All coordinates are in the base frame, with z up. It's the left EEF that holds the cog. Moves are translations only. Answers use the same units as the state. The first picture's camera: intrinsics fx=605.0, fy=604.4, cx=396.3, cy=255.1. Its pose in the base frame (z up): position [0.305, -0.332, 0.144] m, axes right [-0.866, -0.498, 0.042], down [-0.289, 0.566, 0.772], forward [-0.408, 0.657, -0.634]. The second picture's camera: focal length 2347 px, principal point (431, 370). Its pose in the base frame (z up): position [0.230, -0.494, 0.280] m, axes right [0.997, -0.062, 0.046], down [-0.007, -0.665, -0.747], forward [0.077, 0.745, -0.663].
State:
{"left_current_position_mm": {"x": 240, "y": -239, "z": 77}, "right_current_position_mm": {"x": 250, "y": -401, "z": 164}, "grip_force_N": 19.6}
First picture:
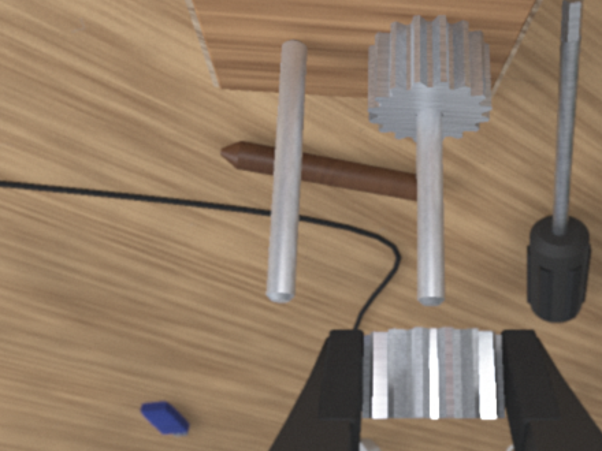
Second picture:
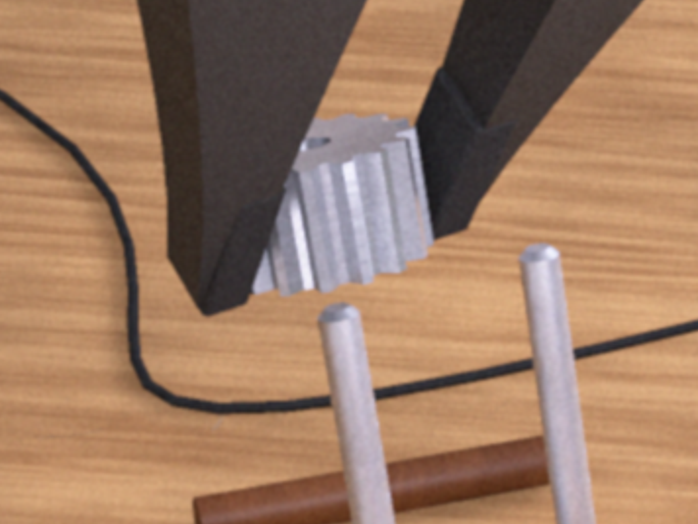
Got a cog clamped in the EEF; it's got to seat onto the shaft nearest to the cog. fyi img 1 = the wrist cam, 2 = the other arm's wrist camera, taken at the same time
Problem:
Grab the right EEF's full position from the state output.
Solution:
{"x": 250, "y": -401, "z": 164}
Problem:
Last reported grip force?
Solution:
19.6 N
